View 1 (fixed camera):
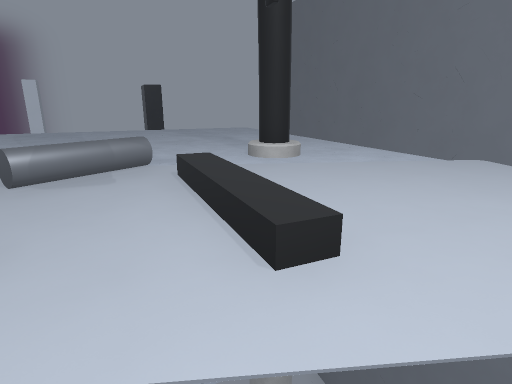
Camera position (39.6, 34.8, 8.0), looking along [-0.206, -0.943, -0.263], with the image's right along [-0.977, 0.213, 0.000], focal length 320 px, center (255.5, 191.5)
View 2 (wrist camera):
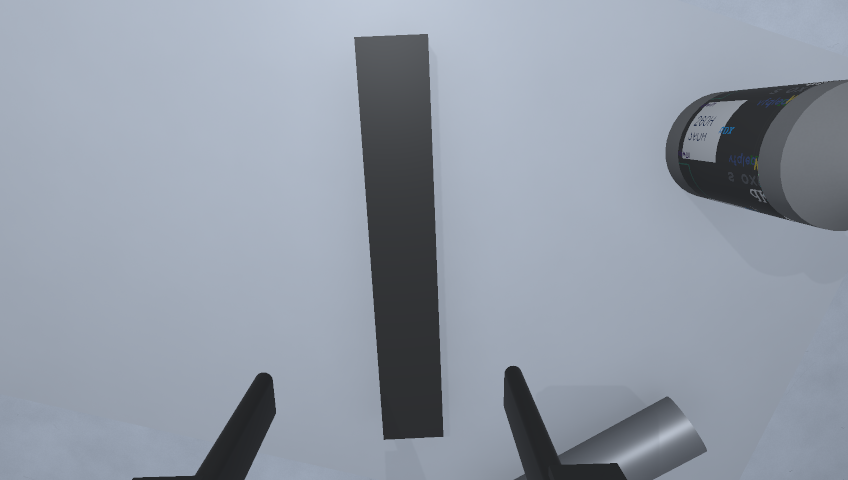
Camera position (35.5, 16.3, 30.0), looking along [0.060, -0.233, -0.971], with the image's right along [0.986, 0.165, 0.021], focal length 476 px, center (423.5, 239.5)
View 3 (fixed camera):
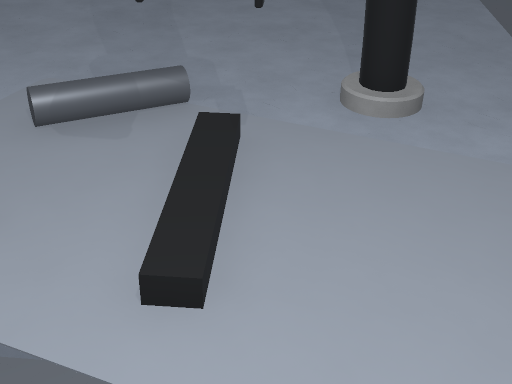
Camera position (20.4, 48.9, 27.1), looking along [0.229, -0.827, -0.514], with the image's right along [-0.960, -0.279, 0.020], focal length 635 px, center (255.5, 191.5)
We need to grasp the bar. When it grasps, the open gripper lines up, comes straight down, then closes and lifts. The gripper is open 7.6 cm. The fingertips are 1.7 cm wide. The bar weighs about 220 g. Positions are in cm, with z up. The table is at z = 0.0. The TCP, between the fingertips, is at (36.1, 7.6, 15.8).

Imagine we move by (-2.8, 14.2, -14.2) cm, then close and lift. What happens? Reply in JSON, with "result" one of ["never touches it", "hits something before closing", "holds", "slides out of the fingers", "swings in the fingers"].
{"result": "never touches it"}

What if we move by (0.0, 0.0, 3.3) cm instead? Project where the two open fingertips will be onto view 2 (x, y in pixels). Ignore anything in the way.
(239, 463) and (526, 455)

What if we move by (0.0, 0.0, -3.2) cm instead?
(298, 349) and (488, 344)

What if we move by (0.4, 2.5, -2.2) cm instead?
(310, 302) and (518, 297)

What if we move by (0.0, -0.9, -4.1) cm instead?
(300, 359) and (481, 354)
